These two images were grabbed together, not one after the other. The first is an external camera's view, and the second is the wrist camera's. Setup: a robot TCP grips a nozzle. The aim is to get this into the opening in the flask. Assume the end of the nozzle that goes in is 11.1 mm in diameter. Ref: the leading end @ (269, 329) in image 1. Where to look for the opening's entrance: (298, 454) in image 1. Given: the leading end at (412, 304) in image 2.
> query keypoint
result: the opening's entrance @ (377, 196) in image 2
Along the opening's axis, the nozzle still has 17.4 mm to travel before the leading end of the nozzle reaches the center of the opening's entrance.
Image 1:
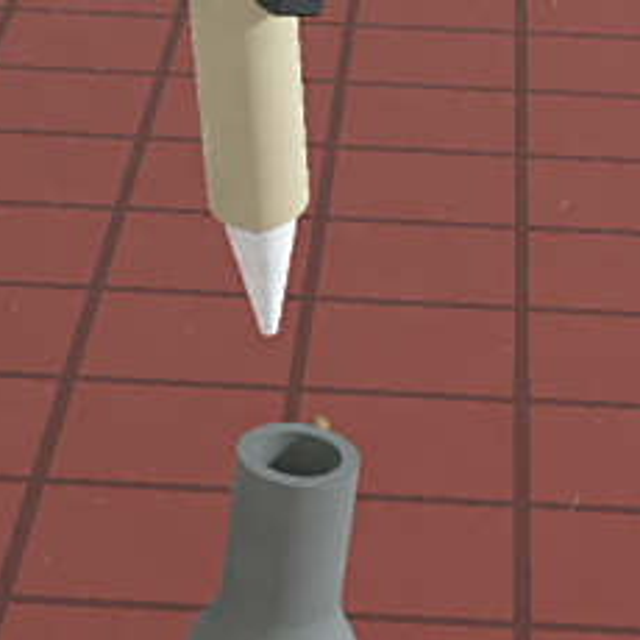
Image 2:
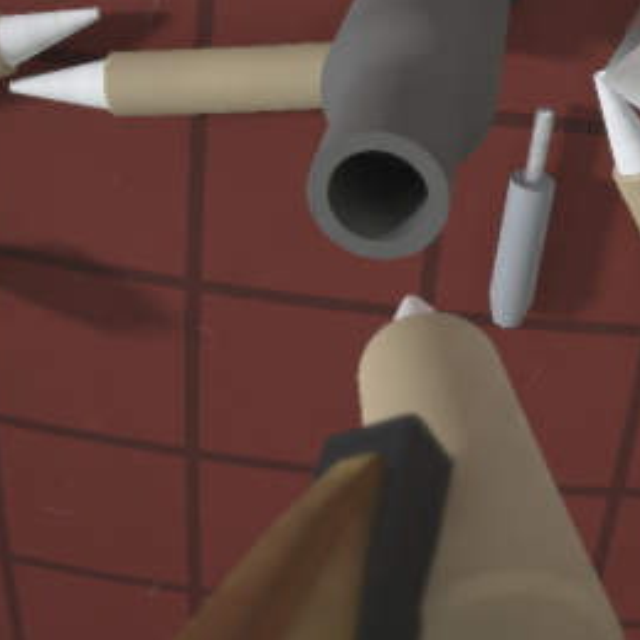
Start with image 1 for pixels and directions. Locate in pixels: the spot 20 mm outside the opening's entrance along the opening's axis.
(314, 334)
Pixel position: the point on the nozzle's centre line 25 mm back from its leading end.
(258, 194)
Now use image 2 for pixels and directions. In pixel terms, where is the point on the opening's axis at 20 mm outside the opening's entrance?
(355, 273)
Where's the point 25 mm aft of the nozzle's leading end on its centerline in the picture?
(431, 380)
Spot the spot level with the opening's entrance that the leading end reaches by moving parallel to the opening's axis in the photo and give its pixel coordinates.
(425, 235)
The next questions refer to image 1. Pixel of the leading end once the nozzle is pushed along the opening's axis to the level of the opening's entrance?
(256, 433)
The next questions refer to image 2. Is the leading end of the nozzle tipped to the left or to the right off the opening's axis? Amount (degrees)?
6.7 deg left
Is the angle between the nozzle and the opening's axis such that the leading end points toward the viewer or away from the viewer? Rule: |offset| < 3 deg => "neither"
away
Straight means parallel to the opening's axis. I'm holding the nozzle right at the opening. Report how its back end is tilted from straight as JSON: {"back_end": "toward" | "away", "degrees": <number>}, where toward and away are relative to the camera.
{"back_end": "toward", "degrees": 15.4}
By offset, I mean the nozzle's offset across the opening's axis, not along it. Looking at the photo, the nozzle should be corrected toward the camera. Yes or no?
Yes
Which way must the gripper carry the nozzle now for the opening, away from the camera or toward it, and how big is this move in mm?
Toward the camera, 3.7 mm.
